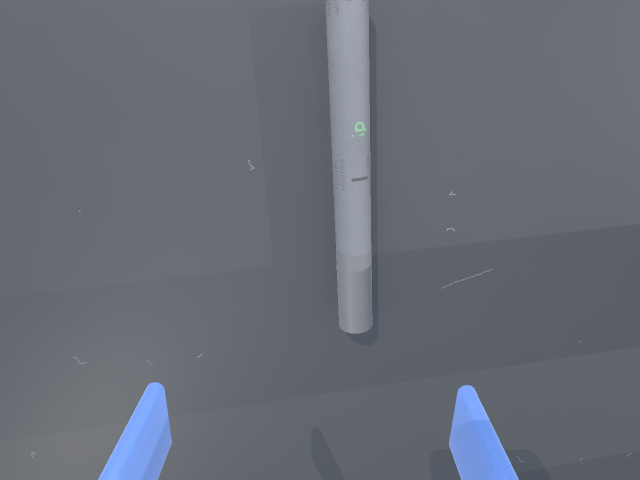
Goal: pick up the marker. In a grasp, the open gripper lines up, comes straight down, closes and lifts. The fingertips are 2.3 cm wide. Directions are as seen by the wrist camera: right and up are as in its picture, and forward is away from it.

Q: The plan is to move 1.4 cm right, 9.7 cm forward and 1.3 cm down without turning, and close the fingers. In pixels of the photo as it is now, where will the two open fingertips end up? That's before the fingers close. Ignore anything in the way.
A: [263, 362] and [420, 363]

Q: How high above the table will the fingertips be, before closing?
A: 1.0 cm

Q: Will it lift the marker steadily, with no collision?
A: No.

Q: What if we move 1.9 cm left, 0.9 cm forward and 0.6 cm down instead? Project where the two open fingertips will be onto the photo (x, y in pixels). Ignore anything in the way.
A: [117, 422] and [381, 424]

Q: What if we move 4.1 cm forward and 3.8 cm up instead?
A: [207, 266] and [419, 268]
